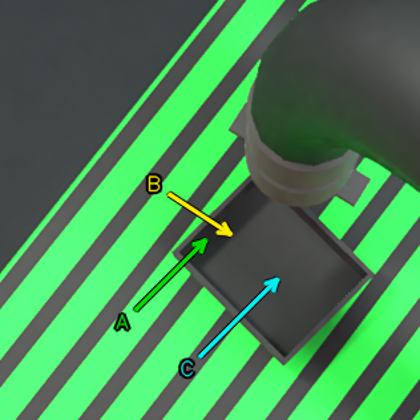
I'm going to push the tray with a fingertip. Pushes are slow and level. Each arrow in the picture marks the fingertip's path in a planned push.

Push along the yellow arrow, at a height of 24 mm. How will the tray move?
It slides along with almost no turn.
